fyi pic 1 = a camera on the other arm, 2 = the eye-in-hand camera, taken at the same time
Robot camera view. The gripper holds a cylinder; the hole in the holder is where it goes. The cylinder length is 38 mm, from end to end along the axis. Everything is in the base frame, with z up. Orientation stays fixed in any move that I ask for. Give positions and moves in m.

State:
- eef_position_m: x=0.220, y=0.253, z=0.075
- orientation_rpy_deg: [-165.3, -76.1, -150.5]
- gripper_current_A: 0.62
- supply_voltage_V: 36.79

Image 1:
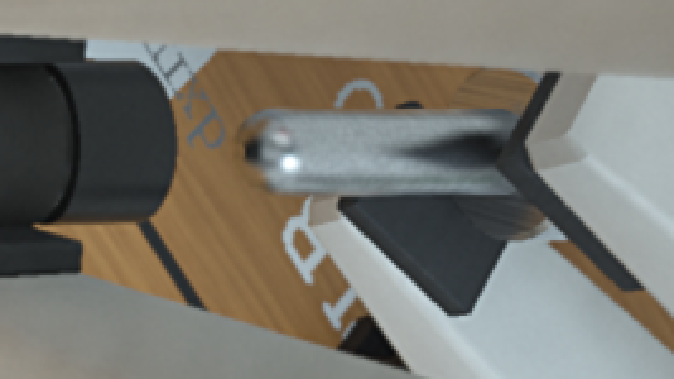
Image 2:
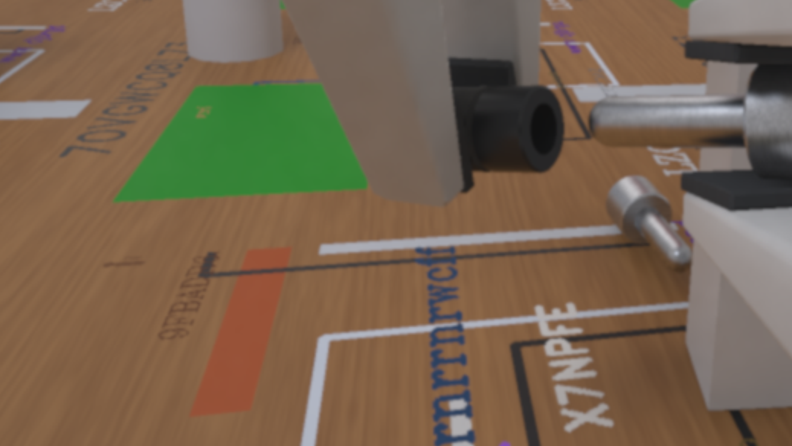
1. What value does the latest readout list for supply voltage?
36.79 V
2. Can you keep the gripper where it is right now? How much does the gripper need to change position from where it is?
x=0.000, y=0.000, z=0.000
